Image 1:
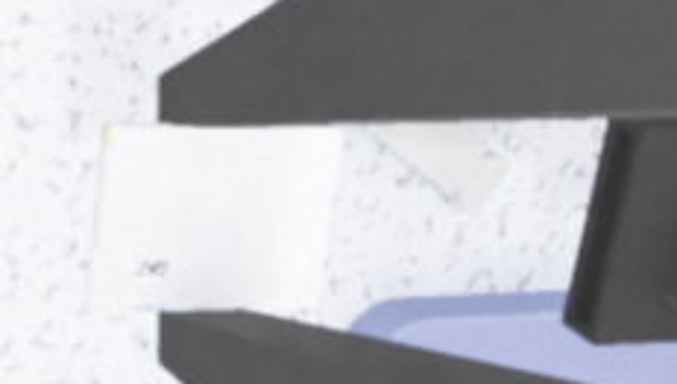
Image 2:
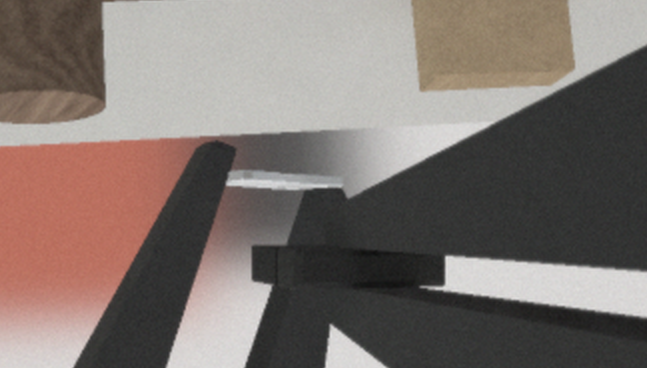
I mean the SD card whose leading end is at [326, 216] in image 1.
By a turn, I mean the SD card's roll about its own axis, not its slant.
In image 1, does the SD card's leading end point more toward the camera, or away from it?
away

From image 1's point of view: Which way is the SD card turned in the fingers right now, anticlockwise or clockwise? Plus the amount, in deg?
16.1° clockwise

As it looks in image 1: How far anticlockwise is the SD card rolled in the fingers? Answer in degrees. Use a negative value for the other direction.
-16.1
